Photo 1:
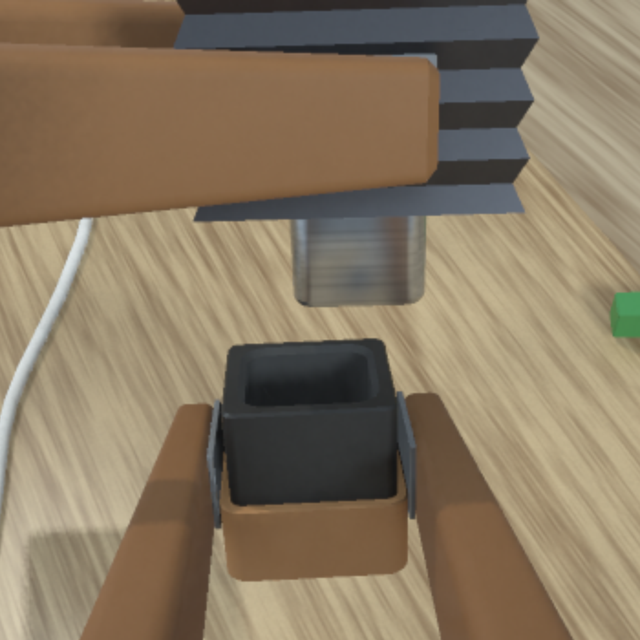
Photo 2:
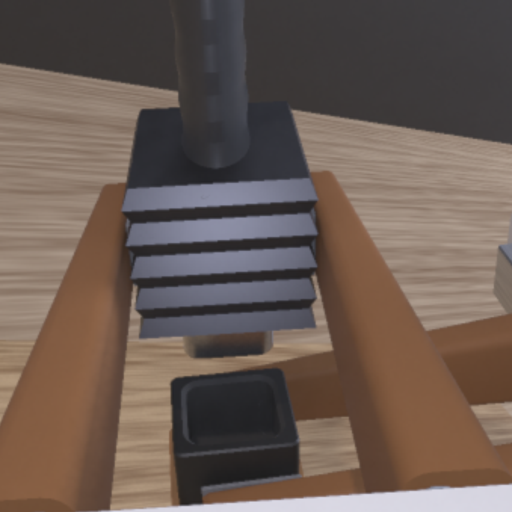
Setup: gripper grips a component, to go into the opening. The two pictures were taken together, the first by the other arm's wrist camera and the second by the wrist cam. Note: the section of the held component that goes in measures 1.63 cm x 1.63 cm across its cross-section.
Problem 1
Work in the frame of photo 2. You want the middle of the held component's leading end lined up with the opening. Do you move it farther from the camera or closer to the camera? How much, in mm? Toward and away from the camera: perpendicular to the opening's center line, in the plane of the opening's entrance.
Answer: closer, 7.2 mm
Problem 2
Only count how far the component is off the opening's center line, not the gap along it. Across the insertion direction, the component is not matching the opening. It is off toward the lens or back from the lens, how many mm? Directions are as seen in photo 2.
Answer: Back from the lens, 7.2 mm.
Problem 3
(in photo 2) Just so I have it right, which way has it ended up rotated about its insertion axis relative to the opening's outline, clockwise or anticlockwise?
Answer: Clockwise
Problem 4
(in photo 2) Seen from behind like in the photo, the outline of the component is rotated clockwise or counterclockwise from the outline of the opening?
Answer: clockwise
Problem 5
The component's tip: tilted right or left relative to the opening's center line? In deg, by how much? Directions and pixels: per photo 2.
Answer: 0°
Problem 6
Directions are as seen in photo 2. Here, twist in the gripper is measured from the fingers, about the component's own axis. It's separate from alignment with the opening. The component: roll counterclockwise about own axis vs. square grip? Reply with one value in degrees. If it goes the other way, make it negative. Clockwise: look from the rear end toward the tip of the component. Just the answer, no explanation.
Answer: 0
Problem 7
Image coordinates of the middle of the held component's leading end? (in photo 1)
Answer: (358, 283)
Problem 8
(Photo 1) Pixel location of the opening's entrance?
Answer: (307, 373)
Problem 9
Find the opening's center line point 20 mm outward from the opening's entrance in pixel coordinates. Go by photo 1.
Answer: (300, 226)
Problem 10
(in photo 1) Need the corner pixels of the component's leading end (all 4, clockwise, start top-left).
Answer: (300, 265), (414, 262), (422, 304), (296, 307)
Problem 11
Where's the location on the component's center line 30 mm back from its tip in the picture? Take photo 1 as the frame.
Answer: (353, 22)
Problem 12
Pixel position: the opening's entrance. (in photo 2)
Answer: (231, 408)
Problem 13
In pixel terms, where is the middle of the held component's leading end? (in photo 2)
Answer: (227, 332)
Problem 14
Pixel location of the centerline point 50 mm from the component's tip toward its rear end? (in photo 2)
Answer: (211, 69)
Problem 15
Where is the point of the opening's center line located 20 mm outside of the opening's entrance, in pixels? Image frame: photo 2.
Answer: (226, 321)
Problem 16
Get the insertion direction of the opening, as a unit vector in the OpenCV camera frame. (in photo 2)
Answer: [0.04, 0.84, 0.55]
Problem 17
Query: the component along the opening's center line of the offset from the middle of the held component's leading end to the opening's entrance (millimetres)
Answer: 12.5 mm
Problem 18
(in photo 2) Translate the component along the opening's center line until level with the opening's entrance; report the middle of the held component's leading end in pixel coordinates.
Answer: (231, 384)
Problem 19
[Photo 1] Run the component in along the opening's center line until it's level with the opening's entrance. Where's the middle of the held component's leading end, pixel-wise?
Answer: (360, 372)
